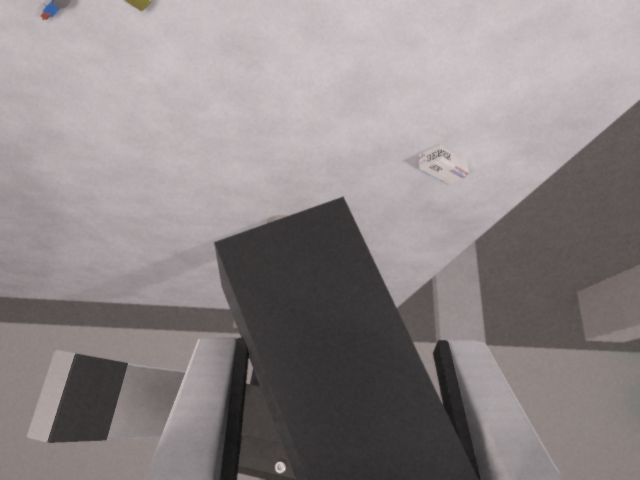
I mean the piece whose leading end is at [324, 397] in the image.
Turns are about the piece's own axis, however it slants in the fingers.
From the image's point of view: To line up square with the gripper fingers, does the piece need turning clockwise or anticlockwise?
Clockwise

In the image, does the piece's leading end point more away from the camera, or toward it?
Away
